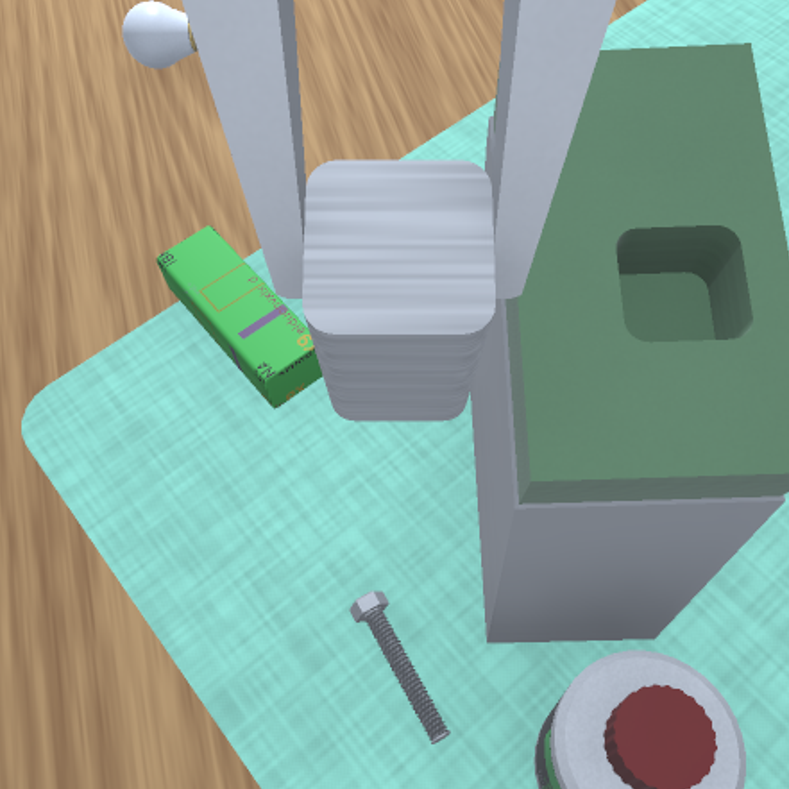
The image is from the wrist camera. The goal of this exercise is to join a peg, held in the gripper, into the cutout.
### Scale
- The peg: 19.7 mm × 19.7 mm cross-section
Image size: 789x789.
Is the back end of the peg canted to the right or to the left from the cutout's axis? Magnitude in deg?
right, 3 degrees

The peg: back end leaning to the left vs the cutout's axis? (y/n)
no
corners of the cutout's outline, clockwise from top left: (613, 229), (737, 224), (756, 338), (626, 343)
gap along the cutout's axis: 12 mm

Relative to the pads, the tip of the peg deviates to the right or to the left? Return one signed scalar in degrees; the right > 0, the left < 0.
0

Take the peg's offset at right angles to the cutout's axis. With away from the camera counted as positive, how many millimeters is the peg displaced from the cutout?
-31 mm

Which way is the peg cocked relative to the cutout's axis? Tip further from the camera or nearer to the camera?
further
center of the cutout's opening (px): (683, 282)
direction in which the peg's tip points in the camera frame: [0.00, 0.25, 0.97]
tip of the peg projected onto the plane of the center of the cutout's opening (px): (401, 382)
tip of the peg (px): (398, 355)
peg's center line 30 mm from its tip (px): (398, 270)
